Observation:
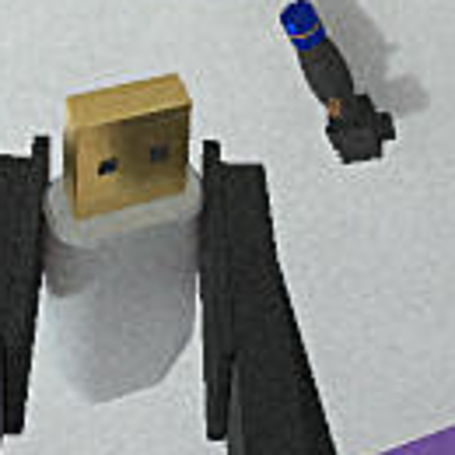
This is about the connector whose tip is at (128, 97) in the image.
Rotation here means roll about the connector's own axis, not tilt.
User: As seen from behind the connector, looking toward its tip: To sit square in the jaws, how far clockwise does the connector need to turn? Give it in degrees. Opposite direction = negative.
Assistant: -20
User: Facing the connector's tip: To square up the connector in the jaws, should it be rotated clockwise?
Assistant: yes
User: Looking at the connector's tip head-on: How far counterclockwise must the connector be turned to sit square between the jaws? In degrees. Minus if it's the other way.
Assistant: -20
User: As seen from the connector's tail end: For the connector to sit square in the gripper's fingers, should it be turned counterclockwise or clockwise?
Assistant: counterclockwise
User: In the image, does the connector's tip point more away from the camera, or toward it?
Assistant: toward
